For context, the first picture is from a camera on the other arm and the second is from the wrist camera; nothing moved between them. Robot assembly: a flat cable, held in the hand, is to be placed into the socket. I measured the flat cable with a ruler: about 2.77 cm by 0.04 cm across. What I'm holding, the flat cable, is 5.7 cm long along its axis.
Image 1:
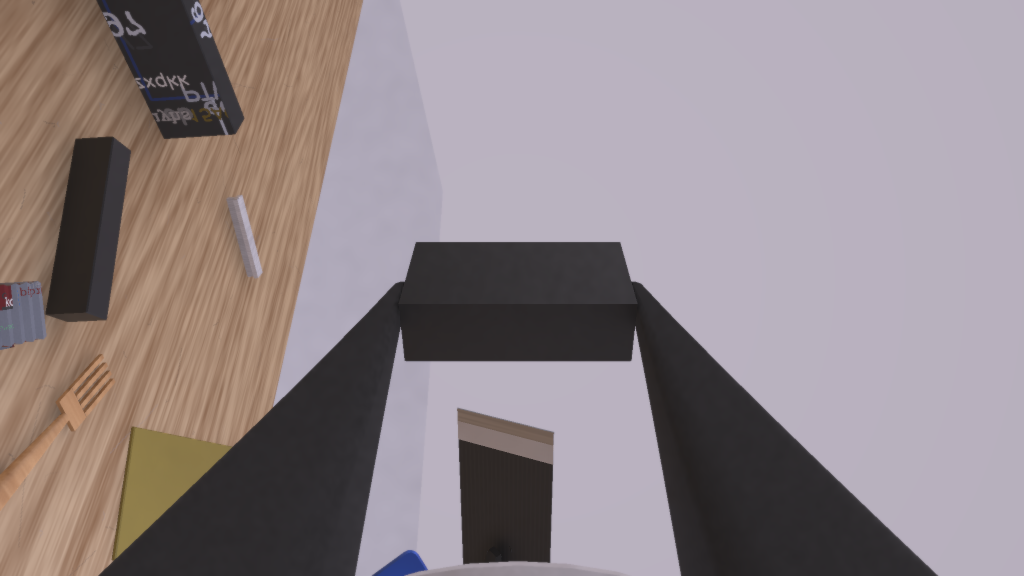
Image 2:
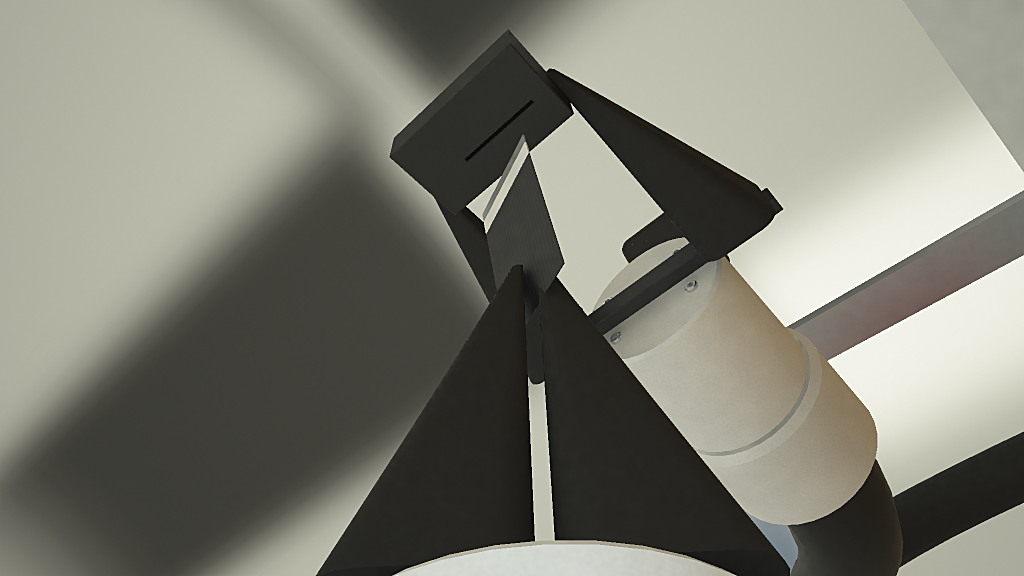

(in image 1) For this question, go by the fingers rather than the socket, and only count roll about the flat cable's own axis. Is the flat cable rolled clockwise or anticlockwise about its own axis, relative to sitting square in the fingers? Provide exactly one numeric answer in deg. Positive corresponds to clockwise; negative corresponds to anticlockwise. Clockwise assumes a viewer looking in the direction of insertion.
29

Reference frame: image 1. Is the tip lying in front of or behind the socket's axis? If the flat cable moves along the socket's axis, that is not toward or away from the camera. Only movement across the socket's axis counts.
In front

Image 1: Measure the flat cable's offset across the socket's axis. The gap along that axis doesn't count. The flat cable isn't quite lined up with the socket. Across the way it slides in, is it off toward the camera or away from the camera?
toward

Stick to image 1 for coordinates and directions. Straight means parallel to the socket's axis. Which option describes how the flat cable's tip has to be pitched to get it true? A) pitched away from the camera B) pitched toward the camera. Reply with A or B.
B

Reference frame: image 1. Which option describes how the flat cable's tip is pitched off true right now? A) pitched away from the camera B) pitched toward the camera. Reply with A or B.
A

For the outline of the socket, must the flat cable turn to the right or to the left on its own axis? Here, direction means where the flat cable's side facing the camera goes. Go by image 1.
Right
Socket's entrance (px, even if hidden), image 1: [497, 332]
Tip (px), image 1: [504, 419]
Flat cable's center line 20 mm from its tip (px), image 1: [504, 481]
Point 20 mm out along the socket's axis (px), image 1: [498, 395]
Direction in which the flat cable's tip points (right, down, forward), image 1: [0.00, -0.92, -0.39]
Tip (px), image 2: [502, 176]
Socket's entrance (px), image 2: [498, 131]
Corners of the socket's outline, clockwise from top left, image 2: [465, 159], [531, 100], [533, 103], [467, 161]
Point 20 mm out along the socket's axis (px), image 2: [500, 158]
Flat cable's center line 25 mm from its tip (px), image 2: [514, 226]
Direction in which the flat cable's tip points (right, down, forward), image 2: [-0.14, -0.63, 0.76]
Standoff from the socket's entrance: 26.5 mm
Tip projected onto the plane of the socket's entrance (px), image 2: [499, 139]
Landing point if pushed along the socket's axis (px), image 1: [503, 337]
